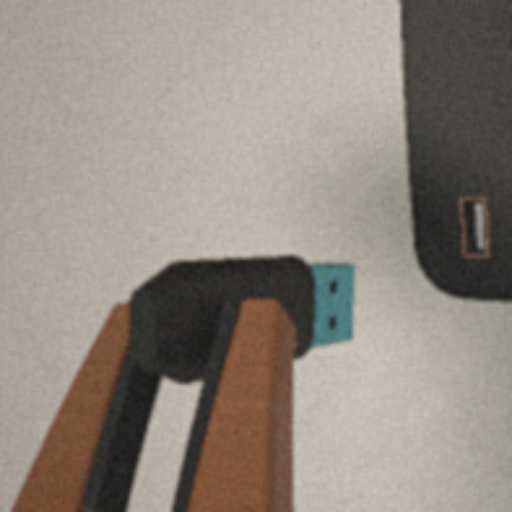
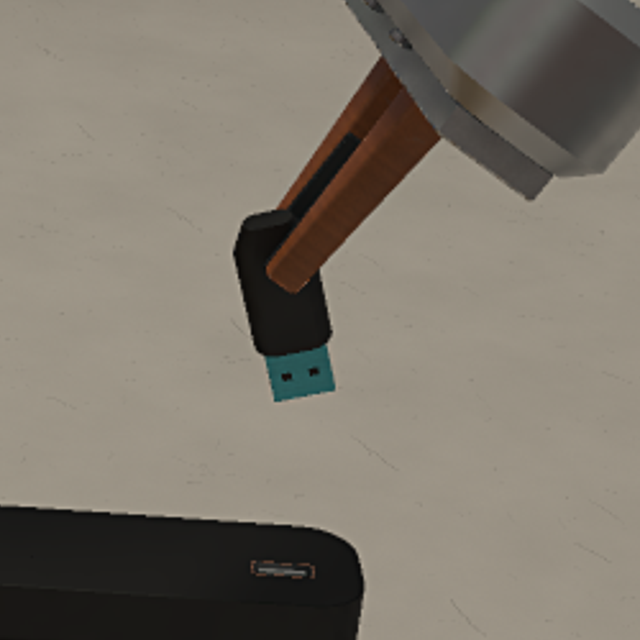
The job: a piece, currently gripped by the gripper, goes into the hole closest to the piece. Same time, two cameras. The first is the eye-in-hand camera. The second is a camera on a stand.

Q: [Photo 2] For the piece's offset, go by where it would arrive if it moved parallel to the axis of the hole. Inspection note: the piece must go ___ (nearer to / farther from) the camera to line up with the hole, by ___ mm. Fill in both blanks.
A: Farther from, 9.0 mm

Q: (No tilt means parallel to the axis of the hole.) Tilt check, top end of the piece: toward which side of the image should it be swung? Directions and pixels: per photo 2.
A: Right

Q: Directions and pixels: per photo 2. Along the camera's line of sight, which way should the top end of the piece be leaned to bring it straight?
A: Away from the camera

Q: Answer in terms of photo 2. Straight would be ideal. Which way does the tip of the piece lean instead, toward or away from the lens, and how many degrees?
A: Away from the lens, 14°

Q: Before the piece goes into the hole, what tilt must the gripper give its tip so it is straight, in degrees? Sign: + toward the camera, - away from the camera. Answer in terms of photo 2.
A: +14°
